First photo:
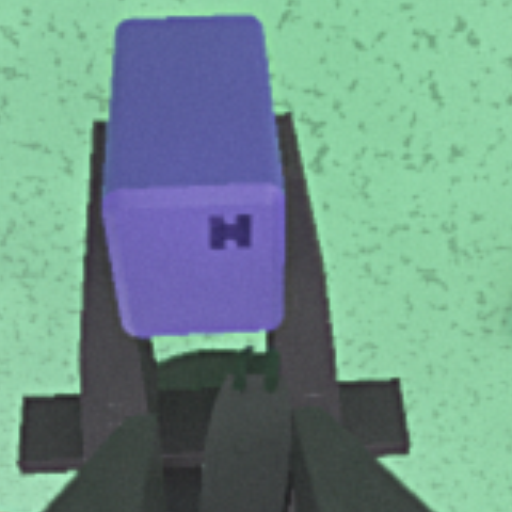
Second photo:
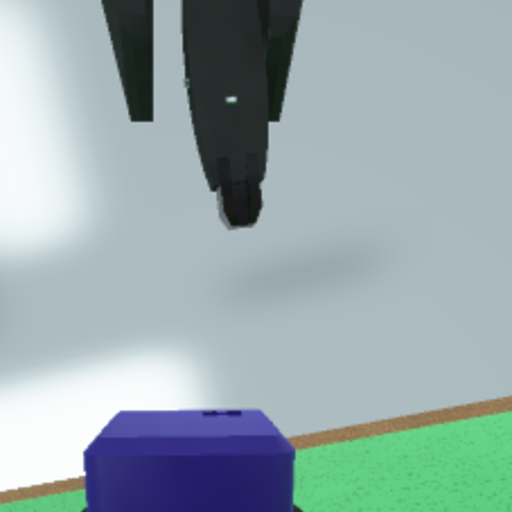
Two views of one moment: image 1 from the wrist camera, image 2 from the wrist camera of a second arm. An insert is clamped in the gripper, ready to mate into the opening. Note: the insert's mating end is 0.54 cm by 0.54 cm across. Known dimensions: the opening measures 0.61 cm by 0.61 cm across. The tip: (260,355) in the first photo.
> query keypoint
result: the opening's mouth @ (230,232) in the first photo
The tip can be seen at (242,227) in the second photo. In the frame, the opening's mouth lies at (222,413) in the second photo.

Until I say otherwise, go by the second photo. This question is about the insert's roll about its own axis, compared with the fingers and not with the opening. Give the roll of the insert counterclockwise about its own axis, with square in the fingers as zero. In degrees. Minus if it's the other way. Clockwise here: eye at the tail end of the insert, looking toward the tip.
3
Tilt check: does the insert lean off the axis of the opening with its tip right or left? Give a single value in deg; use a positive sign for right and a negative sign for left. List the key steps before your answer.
Tip at (242,227)
20 mm back along its center line: (222,58)
If it were straight, that would be at (243,57)
The difference has a component of 20.9 px left
At about 7.68 px/mm, that's 20.9 / 7.68 = 2.7 mm
Its tail end leans asin(2.7 / 20) = 8° that way, so its tip points right
So: 8
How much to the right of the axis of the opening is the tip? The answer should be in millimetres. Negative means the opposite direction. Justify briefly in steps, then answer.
Tip at (242,227), opening at (222,413)
Gap along the axis ≈ 25.7 mm
Pushed straight in, it lands at (240,412)
Its miss has a component of 18.1 px right
Scale that way ≈ 6.54 px/mm
Offset = 18.1 / 6.54 = 2.8 mm
So: 2.8
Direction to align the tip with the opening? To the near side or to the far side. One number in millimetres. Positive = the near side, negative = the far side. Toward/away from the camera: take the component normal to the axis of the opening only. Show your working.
The second photo: tip at (242,227), opening at (222,413)
The first photo: tip at (260,355), opening at (230,232)
Let g be the gap along the axis, d the offset away from the second photo's camera, and s the offset to the right in the second photo
s ≈ 2.8 mm
In the second photo it looks 25.7 mm out along the axis: 0.99 g + 0.13 d = 25.7
In the first photo it looks 15.4 mm out along the axis: 0.63 g - 0.77 d + 0.07 s = 15.4
Solving: g = 25.8 mm, d = 1.3 mm
So: 1.3
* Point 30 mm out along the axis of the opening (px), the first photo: (240,388)
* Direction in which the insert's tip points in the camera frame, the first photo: [0.08, -0.80, 0.60]
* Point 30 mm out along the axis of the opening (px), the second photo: (222,191)
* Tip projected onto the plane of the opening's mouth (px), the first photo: (249,225)
